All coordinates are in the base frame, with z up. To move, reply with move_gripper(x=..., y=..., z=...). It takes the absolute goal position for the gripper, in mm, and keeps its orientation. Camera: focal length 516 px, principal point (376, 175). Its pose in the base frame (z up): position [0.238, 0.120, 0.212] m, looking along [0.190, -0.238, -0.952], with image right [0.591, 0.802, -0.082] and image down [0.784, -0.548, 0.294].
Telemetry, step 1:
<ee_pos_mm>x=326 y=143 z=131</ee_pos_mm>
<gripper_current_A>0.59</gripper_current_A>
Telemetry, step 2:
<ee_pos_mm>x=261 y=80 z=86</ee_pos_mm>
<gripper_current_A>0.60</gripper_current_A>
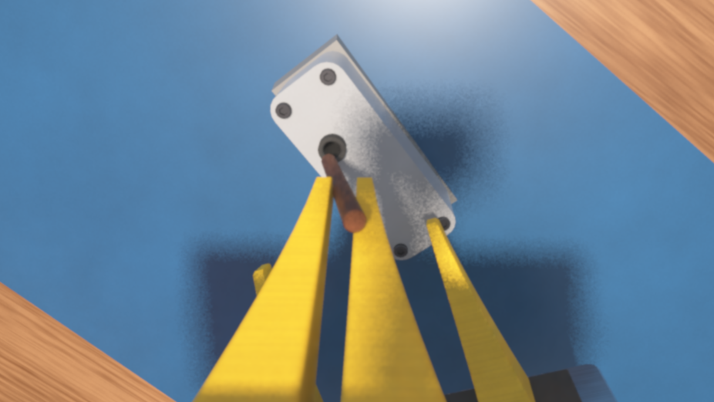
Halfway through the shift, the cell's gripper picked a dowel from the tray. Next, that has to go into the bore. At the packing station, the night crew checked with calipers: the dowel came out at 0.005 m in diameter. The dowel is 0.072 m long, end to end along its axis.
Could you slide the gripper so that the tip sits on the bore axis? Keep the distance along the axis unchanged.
move_gripper(x=261, y=80, z=86)

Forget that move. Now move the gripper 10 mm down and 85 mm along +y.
move_gripper(x=261, y=165, z=76)

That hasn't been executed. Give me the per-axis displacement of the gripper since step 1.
x=-65 y=-63 z=-45
